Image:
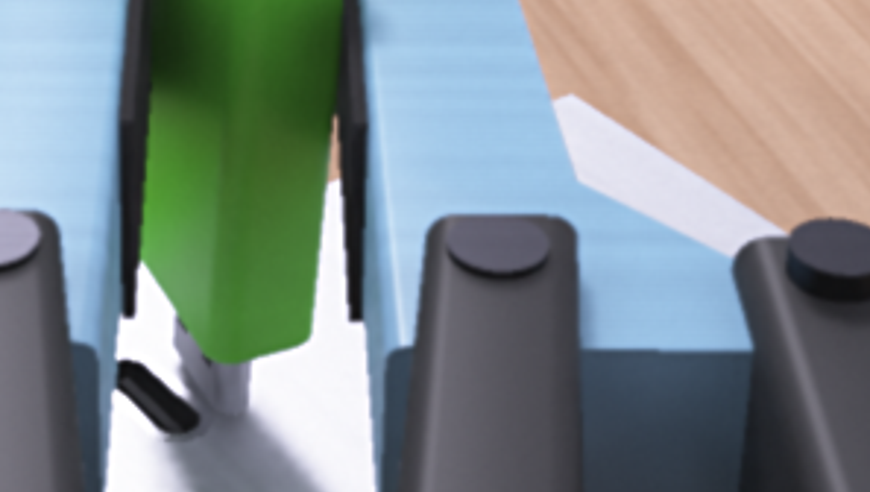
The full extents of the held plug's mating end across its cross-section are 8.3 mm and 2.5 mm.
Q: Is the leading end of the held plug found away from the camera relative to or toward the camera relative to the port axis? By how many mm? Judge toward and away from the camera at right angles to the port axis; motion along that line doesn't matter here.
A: Away, 1.5 mm
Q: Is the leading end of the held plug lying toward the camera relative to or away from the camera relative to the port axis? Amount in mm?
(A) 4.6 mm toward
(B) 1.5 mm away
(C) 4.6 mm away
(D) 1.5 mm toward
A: B
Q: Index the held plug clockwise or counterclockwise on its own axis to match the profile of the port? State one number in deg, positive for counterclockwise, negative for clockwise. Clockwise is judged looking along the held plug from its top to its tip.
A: +9
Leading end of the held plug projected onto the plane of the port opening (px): [209, 381]
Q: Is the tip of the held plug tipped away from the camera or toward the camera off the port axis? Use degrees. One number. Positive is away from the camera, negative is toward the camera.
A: +4
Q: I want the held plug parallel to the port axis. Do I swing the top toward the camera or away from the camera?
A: Away
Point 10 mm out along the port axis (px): [148, 263]
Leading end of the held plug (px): [209, 374]
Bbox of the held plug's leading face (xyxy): [171, 334, 249, 417]
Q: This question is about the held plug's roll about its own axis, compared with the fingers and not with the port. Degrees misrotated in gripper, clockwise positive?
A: -26°
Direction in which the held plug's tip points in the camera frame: [-0.04, 0.86, 0.50]
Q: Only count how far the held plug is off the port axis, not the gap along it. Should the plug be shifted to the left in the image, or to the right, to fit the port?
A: It should be shifted to the left.
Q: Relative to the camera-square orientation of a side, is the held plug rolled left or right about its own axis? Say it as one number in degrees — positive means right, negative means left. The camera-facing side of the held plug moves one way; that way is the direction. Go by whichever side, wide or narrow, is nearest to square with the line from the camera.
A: +28
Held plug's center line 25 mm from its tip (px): [234, 47]
